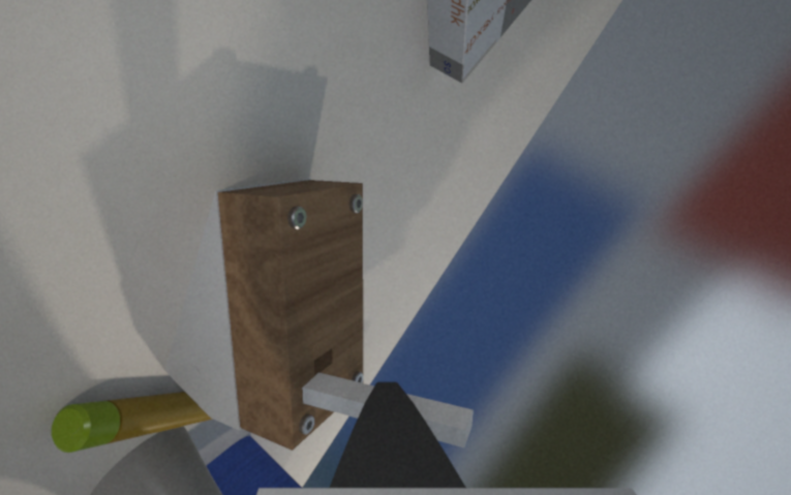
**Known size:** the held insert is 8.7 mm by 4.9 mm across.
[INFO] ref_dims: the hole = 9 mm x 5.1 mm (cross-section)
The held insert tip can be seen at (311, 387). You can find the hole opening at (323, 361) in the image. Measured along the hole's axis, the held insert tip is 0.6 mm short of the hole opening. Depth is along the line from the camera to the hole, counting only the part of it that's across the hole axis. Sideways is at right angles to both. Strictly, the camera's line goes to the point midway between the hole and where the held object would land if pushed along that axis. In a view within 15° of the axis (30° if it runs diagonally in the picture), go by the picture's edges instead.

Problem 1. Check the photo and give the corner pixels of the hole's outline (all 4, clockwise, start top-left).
(314, 360), (332, 347), (332, 363), (314, 376)
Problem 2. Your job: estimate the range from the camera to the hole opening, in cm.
13.3 cm
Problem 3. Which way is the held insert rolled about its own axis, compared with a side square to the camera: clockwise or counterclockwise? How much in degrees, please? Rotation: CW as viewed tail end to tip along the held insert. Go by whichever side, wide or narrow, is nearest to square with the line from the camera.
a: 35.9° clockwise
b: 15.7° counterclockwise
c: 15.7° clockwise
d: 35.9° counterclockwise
d
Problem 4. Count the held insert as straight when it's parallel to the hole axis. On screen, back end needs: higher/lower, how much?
Lower, 3.4°
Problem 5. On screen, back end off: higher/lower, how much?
Higher, 3.4°
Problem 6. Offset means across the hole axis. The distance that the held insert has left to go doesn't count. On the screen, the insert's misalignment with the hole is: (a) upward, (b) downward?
(b) downward
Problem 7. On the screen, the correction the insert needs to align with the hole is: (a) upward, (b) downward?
(a) upward
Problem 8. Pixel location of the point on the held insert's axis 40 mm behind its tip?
(451, 423)
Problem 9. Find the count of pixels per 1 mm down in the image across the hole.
3.5
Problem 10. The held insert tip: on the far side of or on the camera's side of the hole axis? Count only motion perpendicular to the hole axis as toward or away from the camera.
Camera's side
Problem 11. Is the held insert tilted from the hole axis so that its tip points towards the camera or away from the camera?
Towards
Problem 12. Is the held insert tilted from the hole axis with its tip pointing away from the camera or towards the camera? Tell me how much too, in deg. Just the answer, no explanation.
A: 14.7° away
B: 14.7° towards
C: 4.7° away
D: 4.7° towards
D
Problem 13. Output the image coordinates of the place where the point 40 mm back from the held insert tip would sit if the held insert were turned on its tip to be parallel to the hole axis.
(446, 433)
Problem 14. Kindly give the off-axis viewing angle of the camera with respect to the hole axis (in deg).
58.5°
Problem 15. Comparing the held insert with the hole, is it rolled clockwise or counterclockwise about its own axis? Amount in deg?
0.0°
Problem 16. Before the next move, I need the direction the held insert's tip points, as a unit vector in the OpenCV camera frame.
[-0.91, -0.12, 0.39]
